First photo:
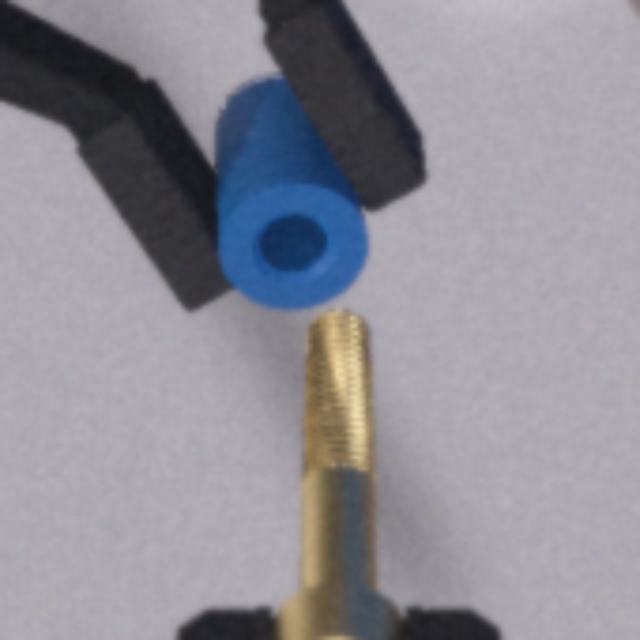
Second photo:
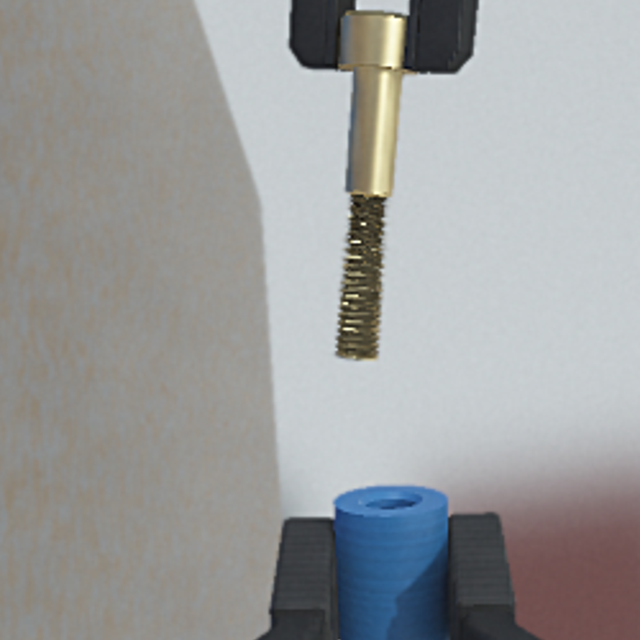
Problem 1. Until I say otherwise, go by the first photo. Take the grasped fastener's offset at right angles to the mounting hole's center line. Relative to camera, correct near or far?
Far

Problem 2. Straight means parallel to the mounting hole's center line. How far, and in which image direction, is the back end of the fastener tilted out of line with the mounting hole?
6° to the left

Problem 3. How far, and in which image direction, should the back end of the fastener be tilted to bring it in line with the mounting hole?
6° to the right

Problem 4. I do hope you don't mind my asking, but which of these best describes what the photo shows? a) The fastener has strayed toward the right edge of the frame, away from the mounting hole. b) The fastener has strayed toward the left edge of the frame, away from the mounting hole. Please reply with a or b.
a

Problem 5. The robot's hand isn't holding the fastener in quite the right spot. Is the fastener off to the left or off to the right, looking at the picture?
It's off to the right.

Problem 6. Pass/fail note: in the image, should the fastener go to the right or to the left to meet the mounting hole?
To the left

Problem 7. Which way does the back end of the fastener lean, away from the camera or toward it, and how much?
Away from the camera, 3 degrees.
